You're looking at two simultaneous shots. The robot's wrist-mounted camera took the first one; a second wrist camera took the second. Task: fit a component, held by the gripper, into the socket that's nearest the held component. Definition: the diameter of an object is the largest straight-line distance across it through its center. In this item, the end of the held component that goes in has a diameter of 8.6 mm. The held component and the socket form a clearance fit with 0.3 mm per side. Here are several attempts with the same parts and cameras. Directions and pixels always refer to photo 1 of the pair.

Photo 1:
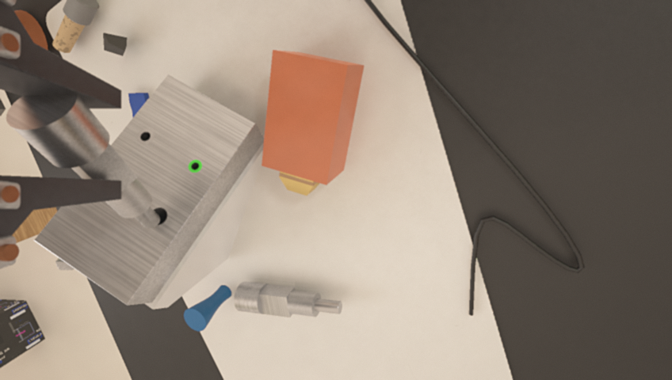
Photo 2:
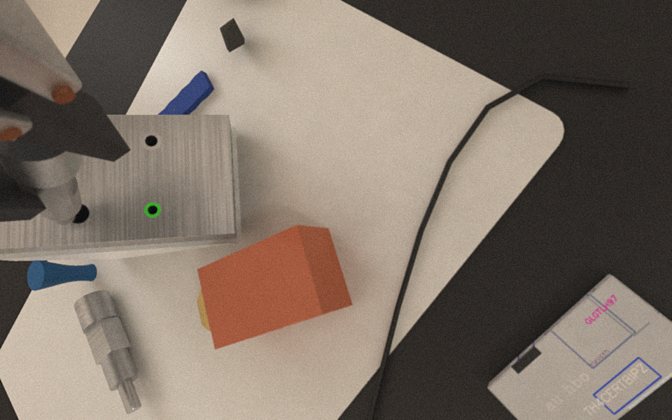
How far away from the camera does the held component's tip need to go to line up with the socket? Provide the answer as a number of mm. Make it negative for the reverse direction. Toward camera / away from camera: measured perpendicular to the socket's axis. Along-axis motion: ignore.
1.4
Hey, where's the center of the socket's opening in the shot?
[158, 216]
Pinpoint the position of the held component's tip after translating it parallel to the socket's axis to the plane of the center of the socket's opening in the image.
[157, 223]
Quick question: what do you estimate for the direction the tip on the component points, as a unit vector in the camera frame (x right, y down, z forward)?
[0.03, 0.57, 0.82]

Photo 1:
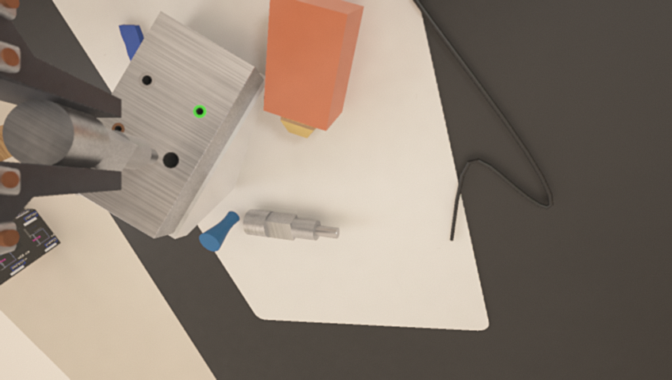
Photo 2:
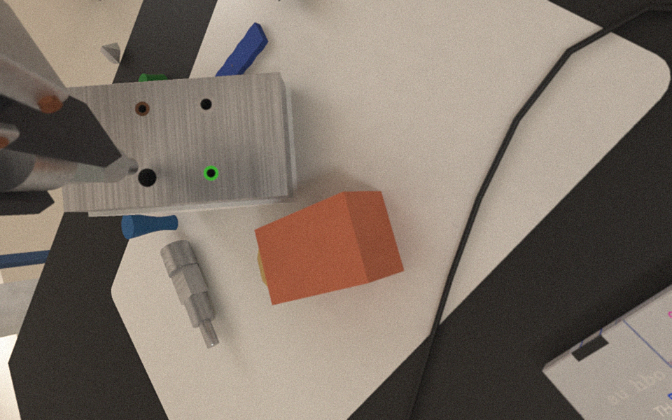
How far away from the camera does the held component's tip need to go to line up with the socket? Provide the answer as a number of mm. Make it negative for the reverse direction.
-4.7
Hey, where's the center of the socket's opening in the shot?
[170, 160]
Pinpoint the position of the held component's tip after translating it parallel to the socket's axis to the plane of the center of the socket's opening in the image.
[163, 158]
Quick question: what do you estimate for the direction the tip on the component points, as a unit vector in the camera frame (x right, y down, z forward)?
[-0.07, 0.00, 1.00]
